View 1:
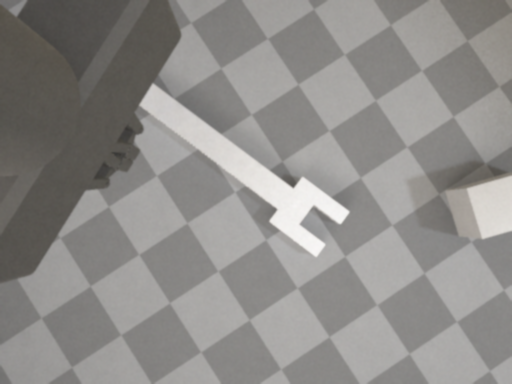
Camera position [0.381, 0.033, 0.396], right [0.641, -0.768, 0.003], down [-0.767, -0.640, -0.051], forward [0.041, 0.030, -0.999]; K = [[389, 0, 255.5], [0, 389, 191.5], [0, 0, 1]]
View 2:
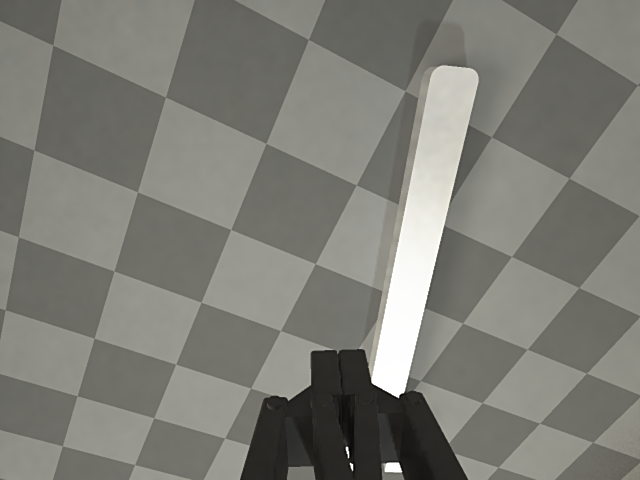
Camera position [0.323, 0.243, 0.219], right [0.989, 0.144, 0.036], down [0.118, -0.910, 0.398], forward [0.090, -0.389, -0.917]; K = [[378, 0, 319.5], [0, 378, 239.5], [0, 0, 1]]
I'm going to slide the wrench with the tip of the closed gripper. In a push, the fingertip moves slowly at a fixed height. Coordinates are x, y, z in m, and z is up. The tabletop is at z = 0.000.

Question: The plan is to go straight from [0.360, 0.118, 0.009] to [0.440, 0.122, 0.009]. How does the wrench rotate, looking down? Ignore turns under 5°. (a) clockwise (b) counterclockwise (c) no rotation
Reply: a

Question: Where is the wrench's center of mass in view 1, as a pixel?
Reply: [223, 152]
